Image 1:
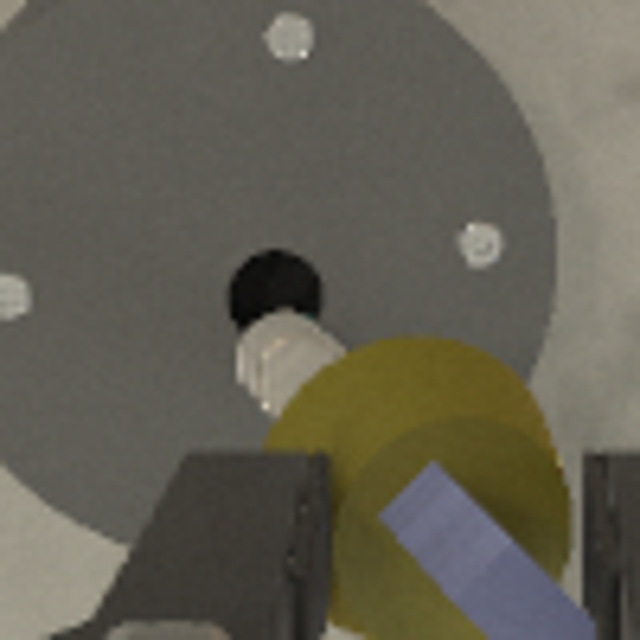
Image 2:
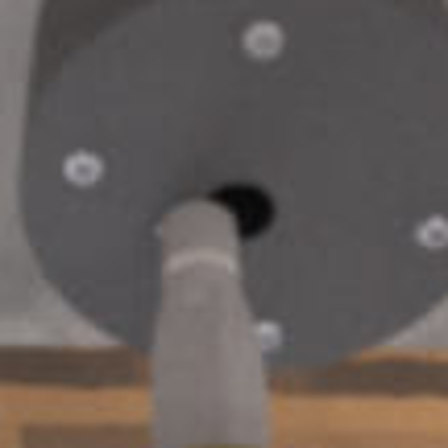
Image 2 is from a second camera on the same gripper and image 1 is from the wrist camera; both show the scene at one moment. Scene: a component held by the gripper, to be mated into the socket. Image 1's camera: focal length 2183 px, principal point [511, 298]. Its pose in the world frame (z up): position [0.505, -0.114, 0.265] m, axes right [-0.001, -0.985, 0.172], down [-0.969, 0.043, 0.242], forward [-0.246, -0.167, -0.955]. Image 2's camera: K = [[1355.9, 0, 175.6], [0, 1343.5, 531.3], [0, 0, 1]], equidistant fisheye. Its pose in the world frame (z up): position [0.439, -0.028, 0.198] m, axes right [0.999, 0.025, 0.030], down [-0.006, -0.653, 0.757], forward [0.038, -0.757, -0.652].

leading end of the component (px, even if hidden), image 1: [282, 356]
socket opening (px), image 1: [275, 297]
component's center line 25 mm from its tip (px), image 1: [350, 428]
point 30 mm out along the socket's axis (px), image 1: [300, 384]
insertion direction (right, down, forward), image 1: [-0.17, -0.24, 0.95]
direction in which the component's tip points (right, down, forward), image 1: [-0.33, -0.22, 0.92]
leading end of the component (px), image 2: [197, 226]
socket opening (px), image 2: [238, 212]
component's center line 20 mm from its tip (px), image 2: [205, 351]
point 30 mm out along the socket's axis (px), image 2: [256, 372]
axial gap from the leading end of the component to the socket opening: 2.7 mm
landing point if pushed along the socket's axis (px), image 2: [196, 213]
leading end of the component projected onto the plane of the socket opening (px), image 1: [280, 349]
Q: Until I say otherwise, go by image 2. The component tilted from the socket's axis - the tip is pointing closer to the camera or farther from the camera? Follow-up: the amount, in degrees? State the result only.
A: 9° closer
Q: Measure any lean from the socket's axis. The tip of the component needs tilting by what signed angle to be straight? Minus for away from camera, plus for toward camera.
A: -9°
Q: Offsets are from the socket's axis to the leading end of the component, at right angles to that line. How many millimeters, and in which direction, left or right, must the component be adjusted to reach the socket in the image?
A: 5.2 mm, right
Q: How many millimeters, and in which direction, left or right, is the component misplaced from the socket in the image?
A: 5.2 mm, left
